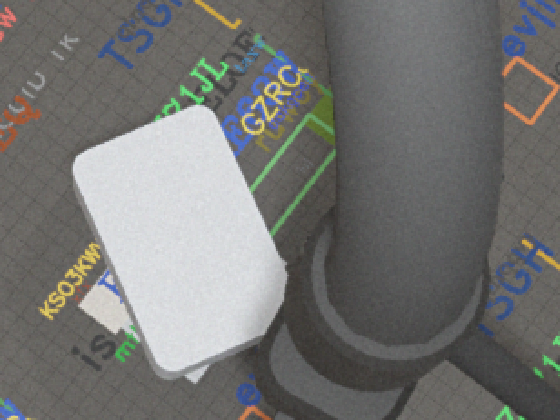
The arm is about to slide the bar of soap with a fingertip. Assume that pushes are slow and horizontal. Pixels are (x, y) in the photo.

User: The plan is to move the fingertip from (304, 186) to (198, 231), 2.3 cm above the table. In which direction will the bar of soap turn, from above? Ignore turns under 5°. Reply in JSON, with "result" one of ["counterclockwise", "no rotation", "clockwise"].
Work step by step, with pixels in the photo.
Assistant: In the photo, it goes mostly left.
The center of mass is at (183, 243). Projected to the push's height, it's at (185, 239).
The push's line passes through the center of mass.
Pushing left, through the center of mass, slides it with almost no turn.
Answer: {"result": "no rotation"}
